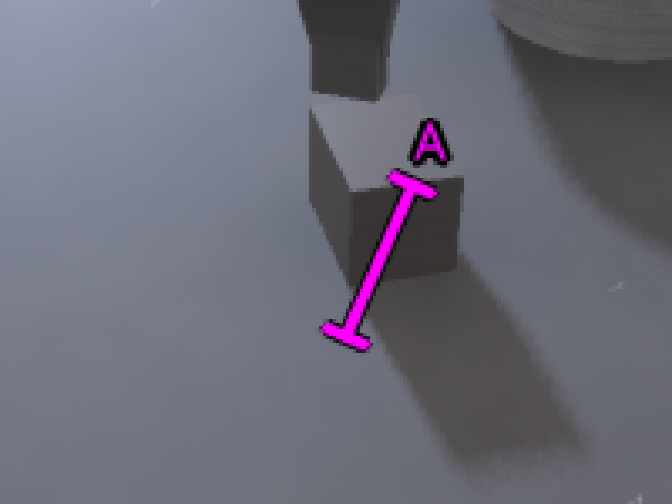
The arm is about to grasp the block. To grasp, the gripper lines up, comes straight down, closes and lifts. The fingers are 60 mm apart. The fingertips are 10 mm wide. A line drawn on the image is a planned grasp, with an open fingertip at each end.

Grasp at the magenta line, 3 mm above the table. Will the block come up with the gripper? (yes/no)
no
